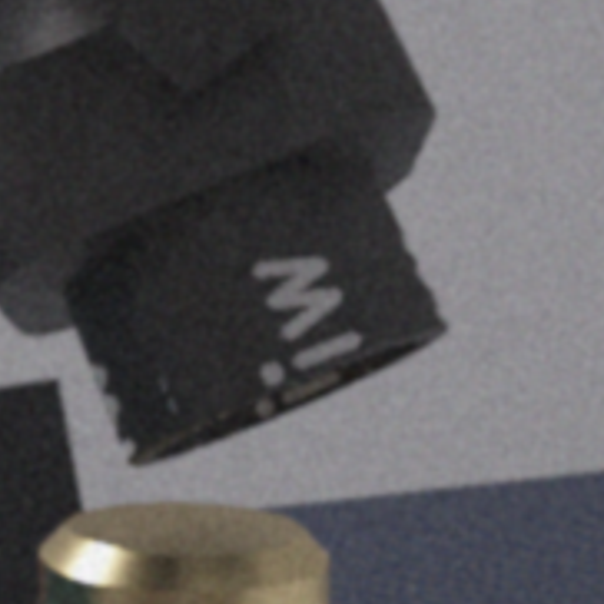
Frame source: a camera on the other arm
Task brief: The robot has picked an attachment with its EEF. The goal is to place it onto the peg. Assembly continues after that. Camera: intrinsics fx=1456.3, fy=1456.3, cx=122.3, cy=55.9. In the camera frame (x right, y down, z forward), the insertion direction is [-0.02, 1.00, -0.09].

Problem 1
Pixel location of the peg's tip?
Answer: [184, 526]

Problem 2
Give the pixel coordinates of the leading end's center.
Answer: [290, 400]

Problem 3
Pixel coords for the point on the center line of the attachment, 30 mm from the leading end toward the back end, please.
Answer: [146, 70]

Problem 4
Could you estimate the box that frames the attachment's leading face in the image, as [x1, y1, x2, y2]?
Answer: [129, 328, 450, 469]

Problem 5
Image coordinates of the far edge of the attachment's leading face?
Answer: [298, 409]

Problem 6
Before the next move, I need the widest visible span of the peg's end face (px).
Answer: 237 px

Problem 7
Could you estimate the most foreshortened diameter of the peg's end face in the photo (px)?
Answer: 54 px

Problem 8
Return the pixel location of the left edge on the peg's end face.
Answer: [66, 522]

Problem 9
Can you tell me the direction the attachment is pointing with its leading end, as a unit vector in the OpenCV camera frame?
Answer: [0.37, 0.87, -0.33]

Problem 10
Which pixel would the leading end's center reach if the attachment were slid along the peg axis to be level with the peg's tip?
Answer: [289, 527]

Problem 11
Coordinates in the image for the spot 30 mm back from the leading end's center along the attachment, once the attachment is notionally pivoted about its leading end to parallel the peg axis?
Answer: [292, 24]

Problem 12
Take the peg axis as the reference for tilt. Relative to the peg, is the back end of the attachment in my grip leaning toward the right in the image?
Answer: No

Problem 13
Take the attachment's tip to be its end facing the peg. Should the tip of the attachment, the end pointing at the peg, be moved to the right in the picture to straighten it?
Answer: No

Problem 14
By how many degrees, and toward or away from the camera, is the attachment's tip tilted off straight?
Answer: 13 degrees, toward the camera.

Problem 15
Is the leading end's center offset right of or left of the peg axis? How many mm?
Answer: right, 8.2 mm
